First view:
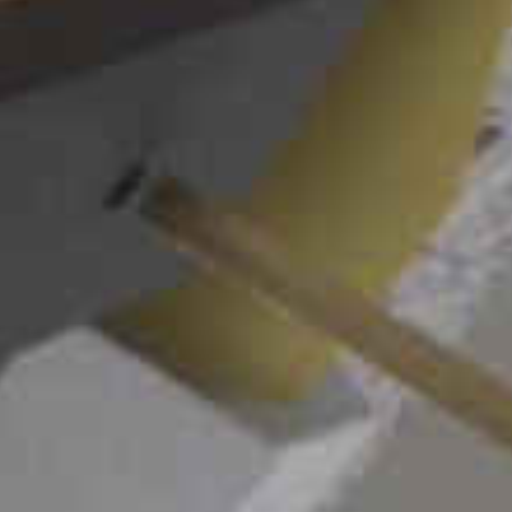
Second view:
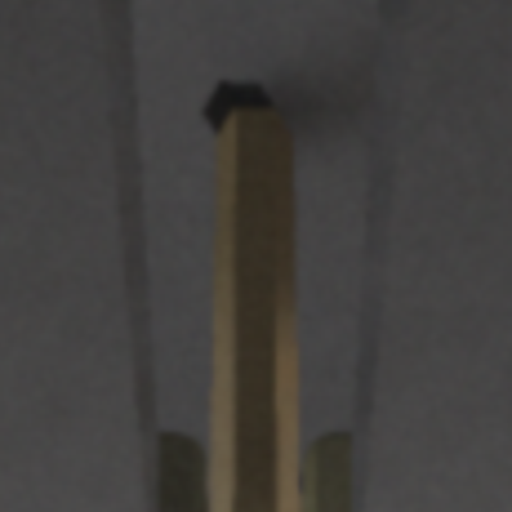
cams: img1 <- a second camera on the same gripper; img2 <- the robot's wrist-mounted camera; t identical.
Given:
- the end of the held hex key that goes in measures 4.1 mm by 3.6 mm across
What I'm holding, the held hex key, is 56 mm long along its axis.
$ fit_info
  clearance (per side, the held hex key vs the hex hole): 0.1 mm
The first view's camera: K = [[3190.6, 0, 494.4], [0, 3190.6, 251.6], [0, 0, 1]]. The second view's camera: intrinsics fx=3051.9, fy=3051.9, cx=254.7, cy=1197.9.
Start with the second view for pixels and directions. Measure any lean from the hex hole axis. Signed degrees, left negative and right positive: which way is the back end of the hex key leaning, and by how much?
+10°

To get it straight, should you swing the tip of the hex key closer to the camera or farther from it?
closer

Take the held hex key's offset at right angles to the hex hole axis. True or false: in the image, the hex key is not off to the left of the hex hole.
True

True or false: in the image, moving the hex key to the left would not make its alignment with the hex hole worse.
True
